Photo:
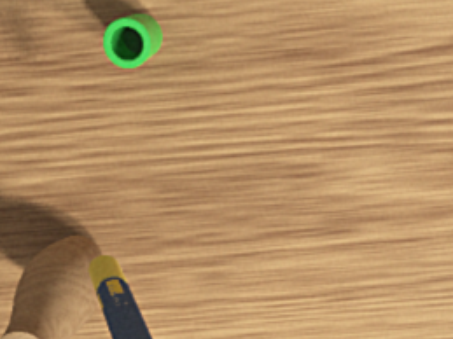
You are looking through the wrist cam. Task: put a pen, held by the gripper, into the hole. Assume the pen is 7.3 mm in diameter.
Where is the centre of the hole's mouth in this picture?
[126, 43]
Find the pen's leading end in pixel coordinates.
[103, 267]
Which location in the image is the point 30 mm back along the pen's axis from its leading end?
[125, 323]
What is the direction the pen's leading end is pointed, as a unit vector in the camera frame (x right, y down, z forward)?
[-0.32, -0.43, 0.85]
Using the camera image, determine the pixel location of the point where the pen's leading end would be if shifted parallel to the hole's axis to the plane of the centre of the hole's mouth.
[145, 181]
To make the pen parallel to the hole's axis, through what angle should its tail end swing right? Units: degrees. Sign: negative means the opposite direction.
-17
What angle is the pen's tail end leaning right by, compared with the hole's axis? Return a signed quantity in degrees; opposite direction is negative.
17
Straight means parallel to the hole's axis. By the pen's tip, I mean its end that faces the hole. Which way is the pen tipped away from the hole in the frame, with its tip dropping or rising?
rising
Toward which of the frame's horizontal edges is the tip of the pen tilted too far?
Toward the top edge
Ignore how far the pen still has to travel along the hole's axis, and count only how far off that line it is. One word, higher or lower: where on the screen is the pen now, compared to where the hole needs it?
lower
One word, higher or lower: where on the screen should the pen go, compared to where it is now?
higher
